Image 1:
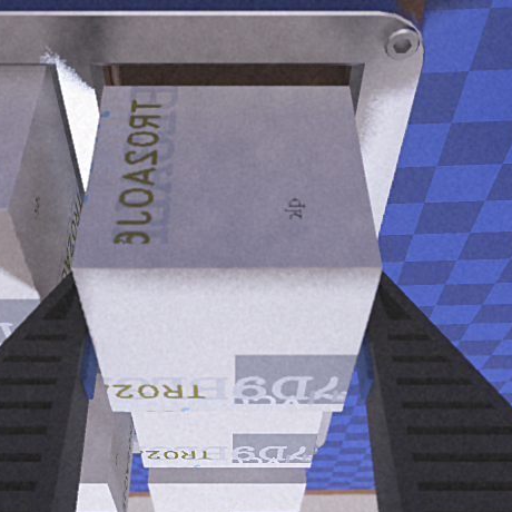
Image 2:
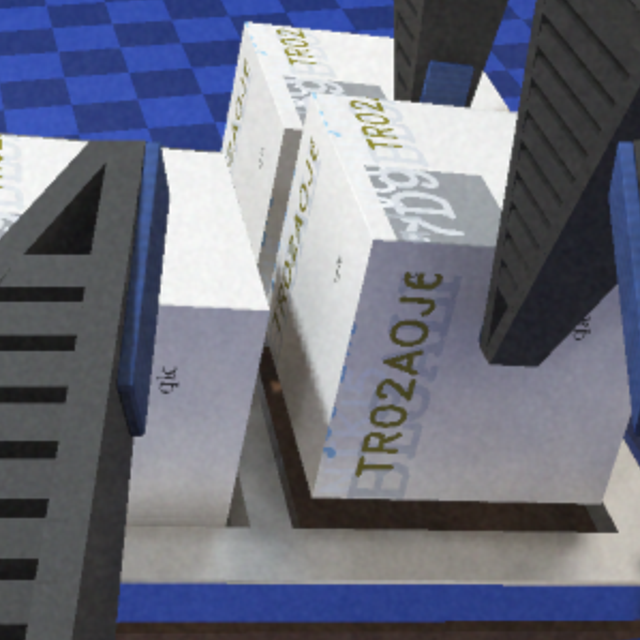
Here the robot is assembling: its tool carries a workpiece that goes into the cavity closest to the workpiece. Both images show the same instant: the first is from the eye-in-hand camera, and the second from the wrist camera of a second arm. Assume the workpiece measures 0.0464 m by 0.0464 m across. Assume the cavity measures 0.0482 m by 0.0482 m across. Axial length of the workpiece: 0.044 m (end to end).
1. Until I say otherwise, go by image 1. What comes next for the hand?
It's lined up and straight, so push it straight in.
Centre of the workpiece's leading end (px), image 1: (226,174)
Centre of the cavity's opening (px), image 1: (227,165)
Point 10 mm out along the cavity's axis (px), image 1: (227,198)
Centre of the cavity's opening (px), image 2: (419,425)
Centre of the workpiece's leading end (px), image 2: (423,409)
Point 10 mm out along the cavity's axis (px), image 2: (432,374)
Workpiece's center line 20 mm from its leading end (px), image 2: (450,306)
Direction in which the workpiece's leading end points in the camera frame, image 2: [-0.21, 0.89, 0.41]
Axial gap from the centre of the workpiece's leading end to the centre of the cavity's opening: 3.1 mm
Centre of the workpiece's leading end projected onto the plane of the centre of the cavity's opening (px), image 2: (419,424)
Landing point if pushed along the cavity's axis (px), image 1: (226,165)
